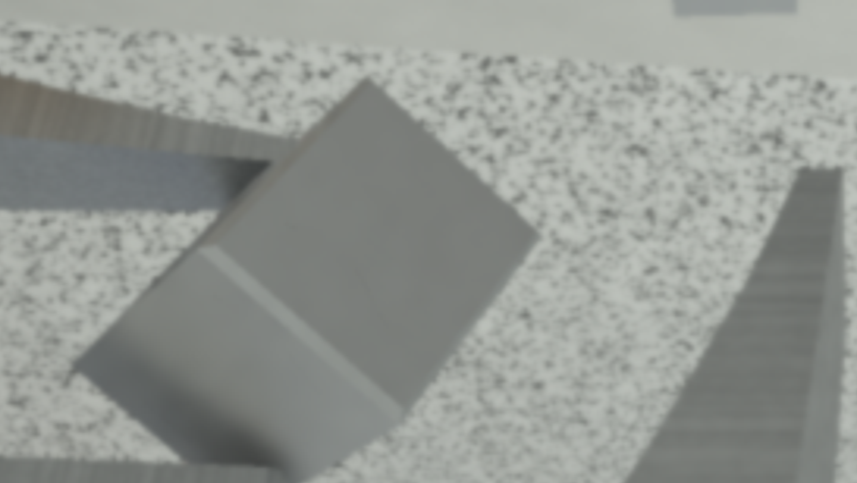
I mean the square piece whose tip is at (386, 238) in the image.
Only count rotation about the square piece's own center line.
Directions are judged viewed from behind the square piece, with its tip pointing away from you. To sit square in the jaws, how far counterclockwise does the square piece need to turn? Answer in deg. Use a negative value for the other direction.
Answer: -30

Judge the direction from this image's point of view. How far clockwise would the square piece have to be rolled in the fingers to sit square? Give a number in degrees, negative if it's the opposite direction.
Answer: -30

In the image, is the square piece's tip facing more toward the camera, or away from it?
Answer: Toward

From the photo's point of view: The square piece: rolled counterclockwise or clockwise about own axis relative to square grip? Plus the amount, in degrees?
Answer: Clockwise, 30°

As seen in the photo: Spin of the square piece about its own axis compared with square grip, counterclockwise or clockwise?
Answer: Clockwise
